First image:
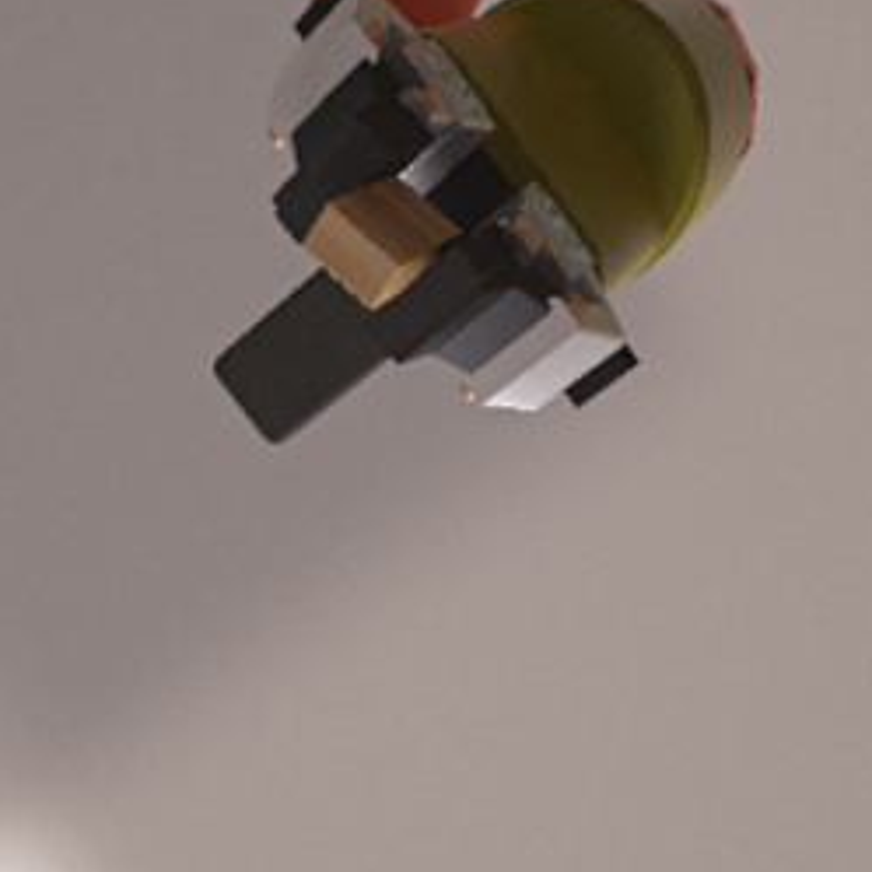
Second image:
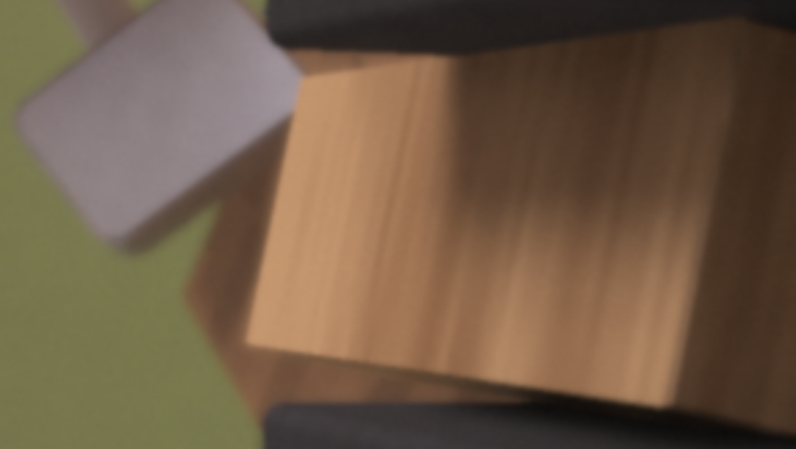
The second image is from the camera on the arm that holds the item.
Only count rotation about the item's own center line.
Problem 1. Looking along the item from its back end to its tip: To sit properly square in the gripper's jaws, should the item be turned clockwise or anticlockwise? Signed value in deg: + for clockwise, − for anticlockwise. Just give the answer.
-12
